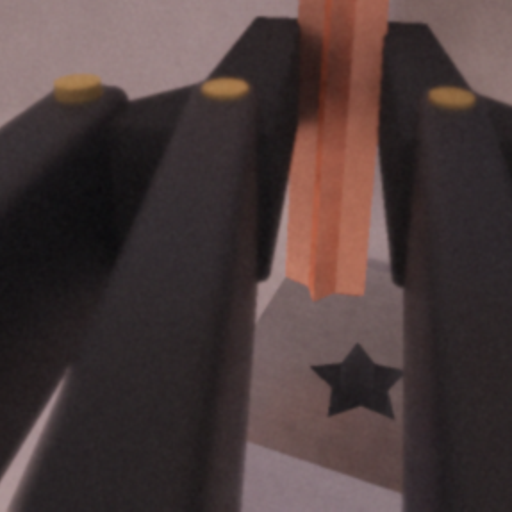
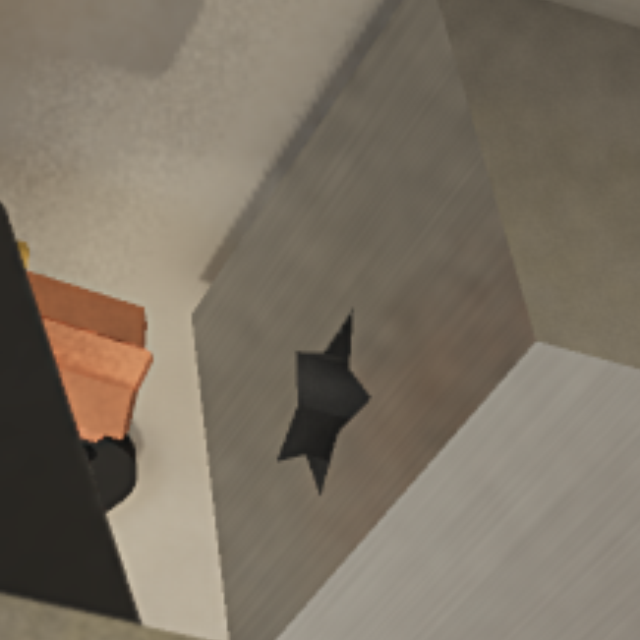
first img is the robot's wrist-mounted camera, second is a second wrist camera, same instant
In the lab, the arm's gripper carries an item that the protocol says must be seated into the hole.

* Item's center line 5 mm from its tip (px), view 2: [84, 368]
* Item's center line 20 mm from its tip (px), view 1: [335, 180]
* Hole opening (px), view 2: [322, 402]
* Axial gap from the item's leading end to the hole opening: 16 mm
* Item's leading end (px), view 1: [328, 282]
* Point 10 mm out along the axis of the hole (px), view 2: [228, 378]
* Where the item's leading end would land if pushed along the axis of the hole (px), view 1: [322, 351]
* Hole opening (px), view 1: [359, 381]

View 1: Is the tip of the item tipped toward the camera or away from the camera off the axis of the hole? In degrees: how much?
6° toward

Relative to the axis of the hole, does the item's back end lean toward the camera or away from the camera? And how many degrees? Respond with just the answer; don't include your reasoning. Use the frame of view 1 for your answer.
6° away
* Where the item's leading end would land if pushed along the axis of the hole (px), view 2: [277, 420]

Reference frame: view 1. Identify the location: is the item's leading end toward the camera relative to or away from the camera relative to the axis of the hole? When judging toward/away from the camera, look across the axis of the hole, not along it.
Away
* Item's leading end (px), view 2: [131, 383]

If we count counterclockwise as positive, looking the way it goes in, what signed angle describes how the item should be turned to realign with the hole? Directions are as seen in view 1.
-17°

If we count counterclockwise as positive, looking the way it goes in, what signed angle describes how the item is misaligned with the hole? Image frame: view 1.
17°
